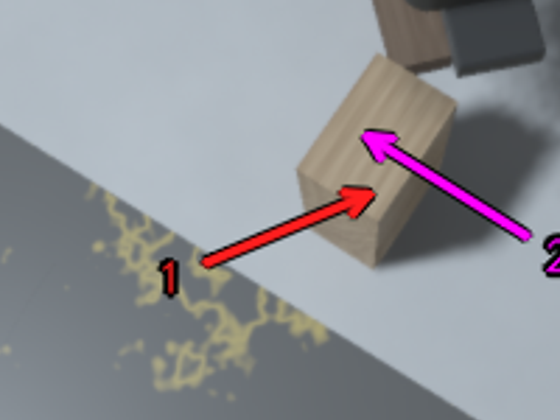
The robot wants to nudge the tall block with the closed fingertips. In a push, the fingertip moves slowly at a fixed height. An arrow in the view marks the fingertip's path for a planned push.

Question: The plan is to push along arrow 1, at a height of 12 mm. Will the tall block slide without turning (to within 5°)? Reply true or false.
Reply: true
